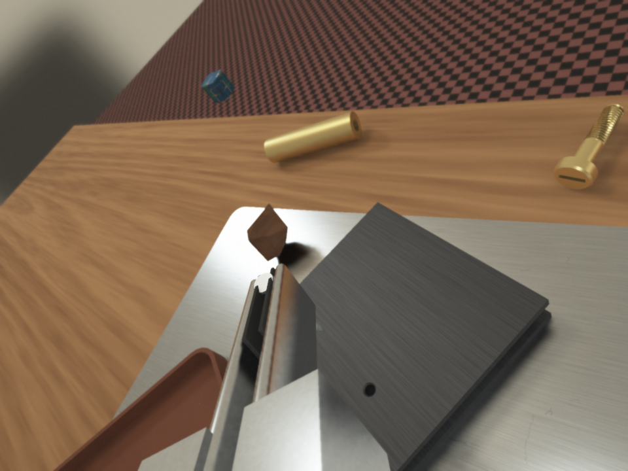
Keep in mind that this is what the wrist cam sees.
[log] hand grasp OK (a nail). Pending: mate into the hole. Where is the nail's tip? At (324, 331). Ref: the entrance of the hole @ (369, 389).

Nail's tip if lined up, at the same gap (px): (316, 352)
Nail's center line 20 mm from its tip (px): (290, 304)

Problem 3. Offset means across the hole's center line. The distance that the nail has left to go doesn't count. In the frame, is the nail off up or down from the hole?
up

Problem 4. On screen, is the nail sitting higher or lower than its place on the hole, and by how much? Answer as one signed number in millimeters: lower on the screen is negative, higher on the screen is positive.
+6 mm

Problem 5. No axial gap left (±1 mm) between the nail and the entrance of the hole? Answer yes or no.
No
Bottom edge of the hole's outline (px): (369, 395)
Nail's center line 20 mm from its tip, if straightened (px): (290, 304)

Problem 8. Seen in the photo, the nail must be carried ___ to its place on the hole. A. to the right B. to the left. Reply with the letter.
B

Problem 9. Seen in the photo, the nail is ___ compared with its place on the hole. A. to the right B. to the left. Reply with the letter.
A
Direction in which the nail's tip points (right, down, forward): [0.49, 0.55, 0.68]
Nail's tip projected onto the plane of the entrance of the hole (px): (374, 372)
